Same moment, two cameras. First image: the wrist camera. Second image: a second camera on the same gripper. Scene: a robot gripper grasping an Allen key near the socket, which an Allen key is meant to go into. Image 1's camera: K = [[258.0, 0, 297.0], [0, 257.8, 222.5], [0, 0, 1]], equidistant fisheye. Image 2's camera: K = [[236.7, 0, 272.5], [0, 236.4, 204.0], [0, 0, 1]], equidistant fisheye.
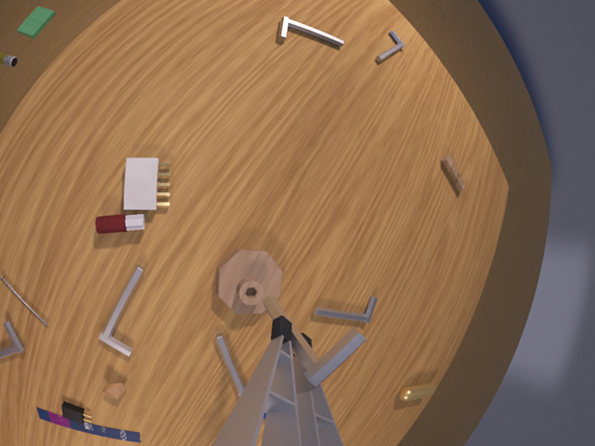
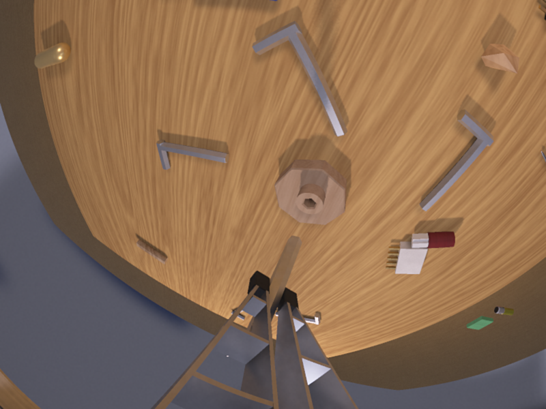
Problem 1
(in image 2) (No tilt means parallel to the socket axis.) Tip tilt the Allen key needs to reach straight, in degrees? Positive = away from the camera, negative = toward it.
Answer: -10°
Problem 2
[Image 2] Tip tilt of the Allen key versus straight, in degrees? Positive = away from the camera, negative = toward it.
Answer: +10°
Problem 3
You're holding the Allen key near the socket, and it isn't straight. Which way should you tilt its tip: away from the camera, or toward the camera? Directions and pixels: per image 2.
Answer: toward
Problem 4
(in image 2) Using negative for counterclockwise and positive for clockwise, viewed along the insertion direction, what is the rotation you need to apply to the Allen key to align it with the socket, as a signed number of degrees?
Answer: -18°
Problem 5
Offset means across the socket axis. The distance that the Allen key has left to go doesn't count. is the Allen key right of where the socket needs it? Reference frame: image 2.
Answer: no
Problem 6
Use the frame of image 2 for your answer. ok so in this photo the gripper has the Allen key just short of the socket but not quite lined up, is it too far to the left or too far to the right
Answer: too far to the left
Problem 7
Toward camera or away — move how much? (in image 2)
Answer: 5 mm toward the camera.
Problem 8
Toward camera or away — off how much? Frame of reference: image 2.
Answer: 5 mm away from the camera.
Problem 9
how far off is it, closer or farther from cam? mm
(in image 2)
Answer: farther, 5 mm
